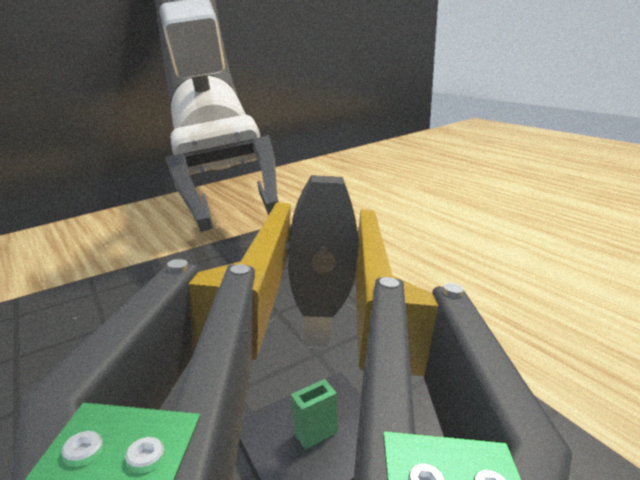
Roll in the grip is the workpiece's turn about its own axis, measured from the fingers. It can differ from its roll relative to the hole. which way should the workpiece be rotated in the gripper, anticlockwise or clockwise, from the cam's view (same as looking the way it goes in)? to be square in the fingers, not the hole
clockwise
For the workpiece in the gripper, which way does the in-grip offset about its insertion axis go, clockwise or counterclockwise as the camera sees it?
counterclockwise
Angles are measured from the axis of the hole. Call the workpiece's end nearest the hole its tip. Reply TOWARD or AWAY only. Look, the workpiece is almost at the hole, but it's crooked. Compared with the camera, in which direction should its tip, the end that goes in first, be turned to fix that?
AWAY
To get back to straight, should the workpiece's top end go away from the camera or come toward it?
Toward
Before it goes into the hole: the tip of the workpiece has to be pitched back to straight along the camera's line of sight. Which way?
Away from the lens
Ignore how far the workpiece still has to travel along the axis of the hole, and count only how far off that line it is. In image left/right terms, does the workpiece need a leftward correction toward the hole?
Yes
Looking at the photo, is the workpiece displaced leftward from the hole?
No
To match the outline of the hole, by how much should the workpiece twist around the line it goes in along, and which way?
Anticlockwise, 28.2°.
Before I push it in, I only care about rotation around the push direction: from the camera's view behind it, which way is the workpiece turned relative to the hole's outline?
Clockwise
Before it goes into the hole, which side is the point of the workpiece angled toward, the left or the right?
It's angled toward the left.
